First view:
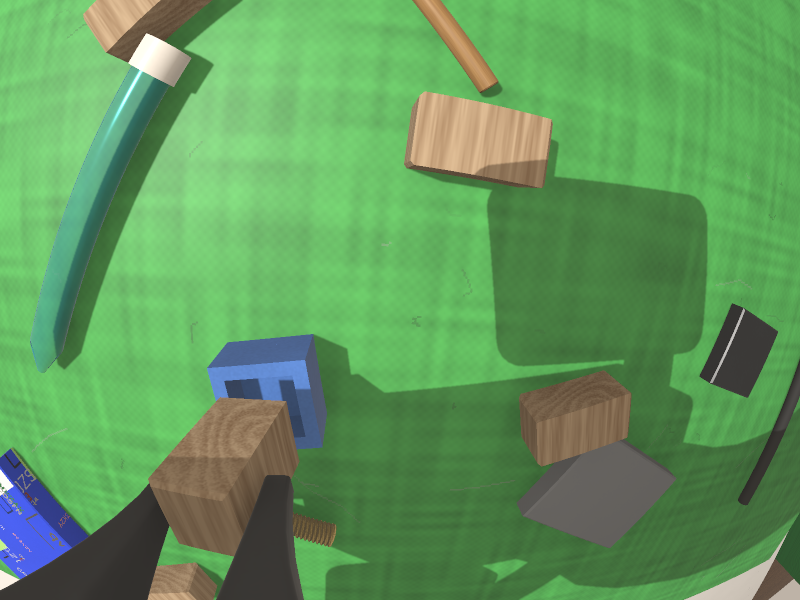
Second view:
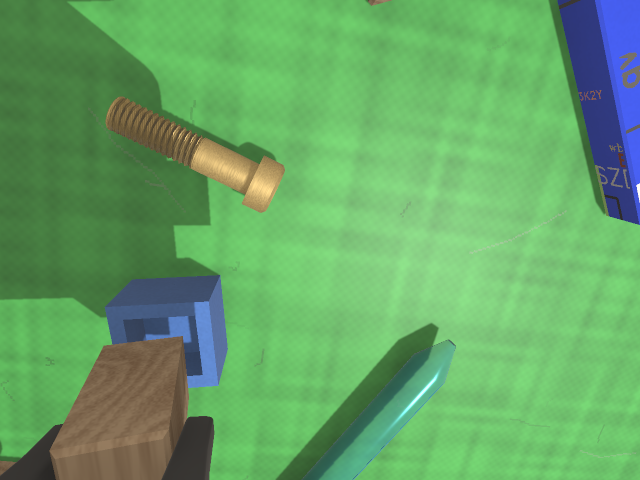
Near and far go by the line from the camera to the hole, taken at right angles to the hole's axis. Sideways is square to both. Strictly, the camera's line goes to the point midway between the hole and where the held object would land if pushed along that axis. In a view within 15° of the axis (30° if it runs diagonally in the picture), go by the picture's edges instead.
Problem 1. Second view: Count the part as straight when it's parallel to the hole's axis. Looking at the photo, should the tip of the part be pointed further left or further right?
It should be pointed further right.
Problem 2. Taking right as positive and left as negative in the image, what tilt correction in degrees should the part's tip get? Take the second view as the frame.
8°
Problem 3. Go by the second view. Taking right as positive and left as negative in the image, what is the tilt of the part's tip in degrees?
-8°
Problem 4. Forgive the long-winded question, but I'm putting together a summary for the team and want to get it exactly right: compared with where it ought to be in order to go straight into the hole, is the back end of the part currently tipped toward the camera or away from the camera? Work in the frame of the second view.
Toward
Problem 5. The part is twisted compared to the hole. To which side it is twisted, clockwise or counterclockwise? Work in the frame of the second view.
Clockwise
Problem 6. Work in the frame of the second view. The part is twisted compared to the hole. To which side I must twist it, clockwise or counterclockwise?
Counterclockwise
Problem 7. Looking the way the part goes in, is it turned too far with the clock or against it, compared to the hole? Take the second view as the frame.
With it
